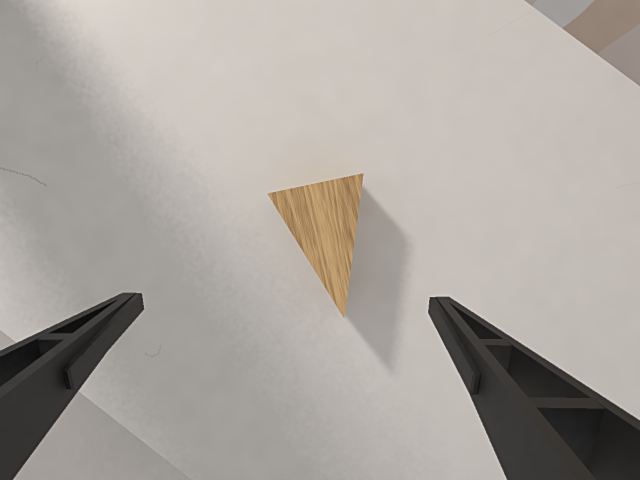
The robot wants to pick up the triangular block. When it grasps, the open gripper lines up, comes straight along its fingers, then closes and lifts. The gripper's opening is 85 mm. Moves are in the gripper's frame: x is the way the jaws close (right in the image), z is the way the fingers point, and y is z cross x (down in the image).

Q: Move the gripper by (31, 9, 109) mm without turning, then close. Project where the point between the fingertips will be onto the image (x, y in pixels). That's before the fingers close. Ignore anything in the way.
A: (358, 228)

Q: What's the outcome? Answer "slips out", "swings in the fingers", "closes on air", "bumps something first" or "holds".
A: holds
